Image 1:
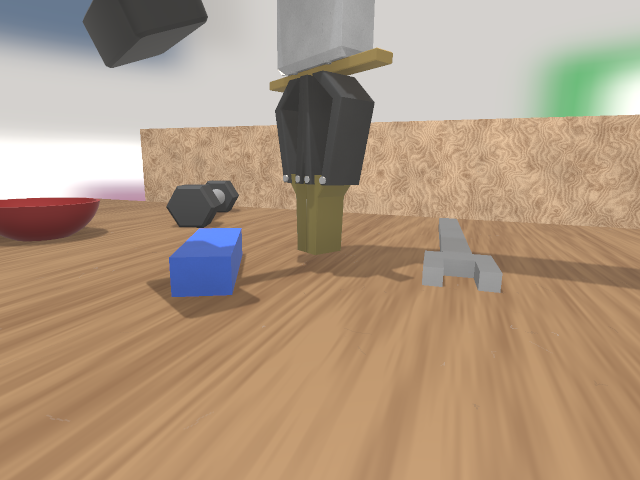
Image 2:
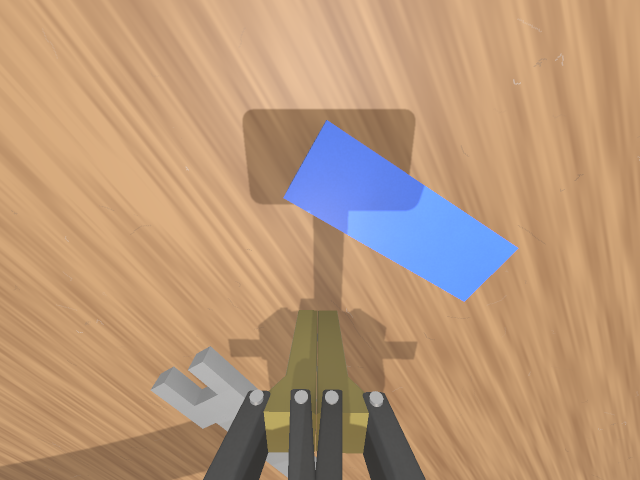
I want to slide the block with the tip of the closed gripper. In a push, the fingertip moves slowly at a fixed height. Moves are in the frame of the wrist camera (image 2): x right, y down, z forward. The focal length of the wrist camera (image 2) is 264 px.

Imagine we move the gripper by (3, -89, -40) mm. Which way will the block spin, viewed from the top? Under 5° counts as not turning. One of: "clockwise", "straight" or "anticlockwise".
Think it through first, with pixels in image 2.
The push goes from (317, 327) to (325, 125).
In image 2, it goes mostly up.
The center of mass is at (398, 215).
The push's line passes left of the center of mass.
Pushing up, left of the center of mass, turns it clockwise.
Answer: clockwise
